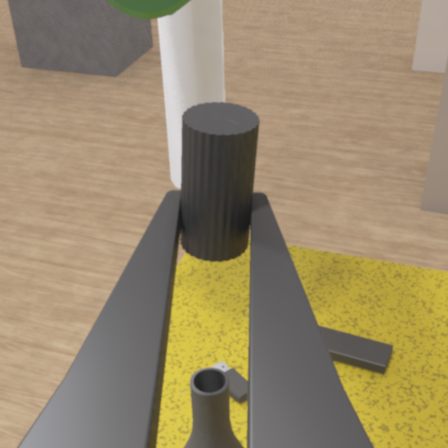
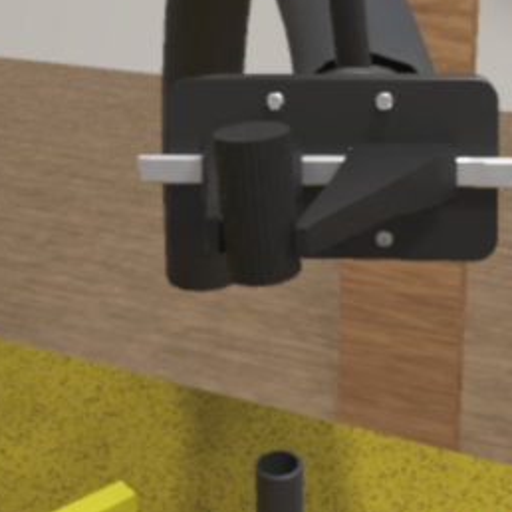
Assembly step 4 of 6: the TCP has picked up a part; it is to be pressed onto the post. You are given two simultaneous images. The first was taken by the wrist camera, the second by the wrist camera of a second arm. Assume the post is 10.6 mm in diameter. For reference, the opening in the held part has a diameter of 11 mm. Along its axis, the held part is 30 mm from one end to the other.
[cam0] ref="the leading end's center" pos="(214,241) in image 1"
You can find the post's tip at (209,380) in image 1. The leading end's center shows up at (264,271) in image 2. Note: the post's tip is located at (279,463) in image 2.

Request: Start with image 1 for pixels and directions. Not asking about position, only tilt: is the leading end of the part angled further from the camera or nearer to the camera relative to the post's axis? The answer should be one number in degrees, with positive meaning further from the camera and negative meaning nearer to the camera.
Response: 0.5

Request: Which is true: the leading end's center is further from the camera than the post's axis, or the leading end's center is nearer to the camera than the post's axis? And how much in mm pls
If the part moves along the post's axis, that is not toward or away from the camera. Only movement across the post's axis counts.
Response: nearer, 0.5 mm

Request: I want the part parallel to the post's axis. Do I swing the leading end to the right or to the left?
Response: right

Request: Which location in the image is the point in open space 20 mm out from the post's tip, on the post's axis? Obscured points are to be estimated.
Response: (206,324)

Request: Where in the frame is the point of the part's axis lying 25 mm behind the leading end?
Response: (219,140)

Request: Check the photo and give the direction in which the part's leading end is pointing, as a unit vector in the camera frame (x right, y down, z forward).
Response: [-0.04, 0.78, 0.62]

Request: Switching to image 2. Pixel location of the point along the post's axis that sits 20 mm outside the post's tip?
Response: (278,381)

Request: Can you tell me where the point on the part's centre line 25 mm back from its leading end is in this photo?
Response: (253,154)

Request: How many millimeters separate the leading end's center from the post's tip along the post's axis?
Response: 44.9 mm

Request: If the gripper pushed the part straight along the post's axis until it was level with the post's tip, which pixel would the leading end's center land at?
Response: (267,462)

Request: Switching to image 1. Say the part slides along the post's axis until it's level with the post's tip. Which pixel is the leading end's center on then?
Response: (219,381)

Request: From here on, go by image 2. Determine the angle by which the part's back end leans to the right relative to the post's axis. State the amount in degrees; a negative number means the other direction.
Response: -4.0

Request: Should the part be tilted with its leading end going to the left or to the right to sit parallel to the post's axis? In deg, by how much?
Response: left, 4.0°

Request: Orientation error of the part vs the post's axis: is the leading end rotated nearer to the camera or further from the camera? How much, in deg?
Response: nearer, 1.0°
